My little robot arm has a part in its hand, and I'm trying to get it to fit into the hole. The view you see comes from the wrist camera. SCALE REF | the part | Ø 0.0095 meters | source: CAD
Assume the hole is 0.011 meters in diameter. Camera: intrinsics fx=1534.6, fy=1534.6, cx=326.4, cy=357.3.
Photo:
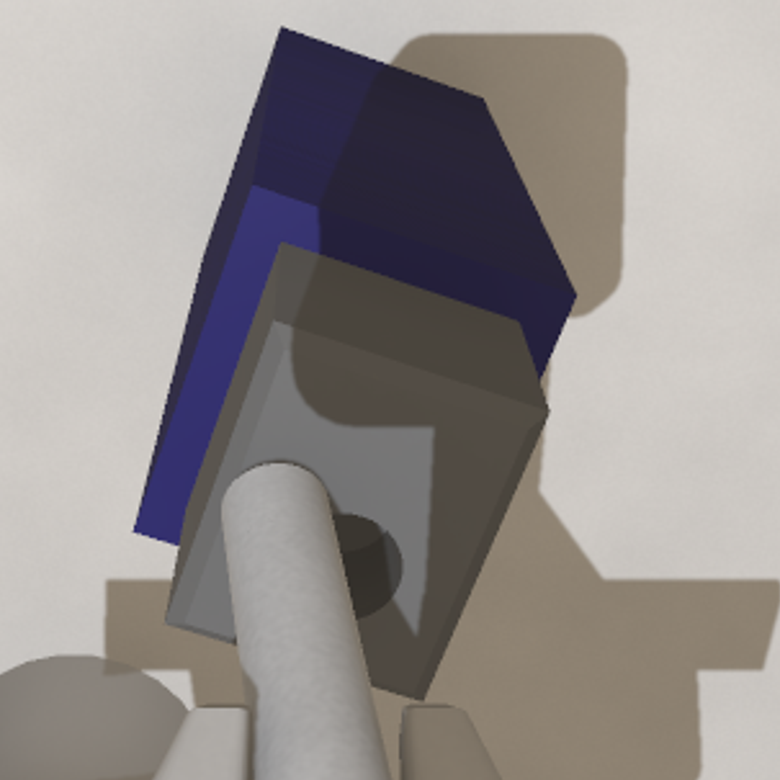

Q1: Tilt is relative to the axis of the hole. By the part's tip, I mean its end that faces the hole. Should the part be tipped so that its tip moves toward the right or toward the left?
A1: Its tip should move toward the right.
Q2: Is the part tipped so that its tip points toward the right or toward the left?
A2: Its tip points toward the left.
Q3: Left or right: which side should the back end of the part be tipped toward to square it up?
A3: Left
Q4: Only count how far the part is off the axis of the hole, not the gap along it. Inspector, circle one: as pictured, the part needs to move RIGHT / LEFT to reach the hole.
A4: Right
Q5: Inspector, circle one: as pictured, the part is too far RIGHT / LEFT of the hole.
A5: Left
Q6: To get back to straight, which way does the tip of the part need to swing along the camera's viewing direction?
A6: Away from the camera
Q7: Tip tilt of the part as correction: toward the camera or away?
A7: As correction, the tip should be tilted 9° away from the camera.
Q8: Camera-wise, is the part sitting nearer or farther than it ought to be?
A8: nearer
